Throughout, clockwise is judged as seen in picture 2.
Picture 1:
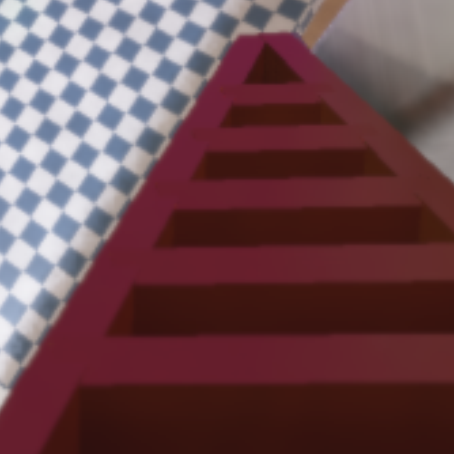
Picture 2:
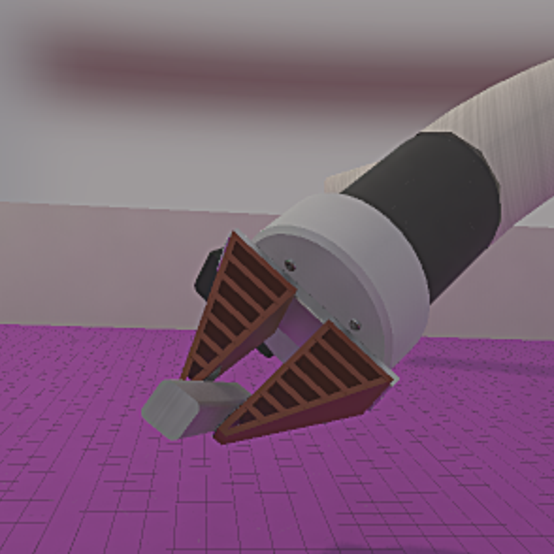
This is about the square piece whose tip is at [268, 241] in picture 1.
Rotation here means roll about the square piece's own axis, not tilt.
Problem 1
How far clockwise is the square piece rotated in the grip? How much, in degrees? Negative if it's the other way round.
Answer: -4
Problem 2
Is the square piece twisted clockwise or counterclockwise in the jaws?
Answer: Counterclockwise
